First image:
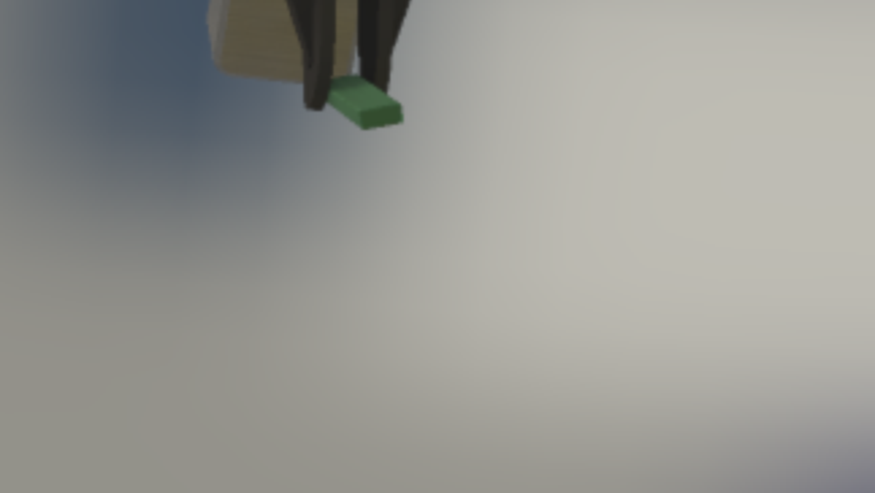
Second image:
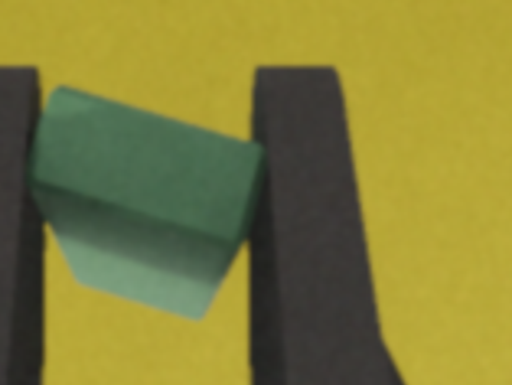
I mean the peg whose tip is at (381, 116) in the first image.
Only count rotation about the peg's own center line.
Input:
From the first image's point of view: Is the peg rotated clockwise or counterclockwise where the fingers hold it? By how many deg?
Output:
Counterclockwise, 17°
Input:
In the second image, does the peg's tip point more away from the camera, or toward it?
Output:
Away
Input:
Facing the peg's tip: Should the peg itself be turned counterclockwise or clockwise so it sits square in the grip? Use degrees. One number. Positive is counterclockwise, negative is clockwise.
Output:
-17
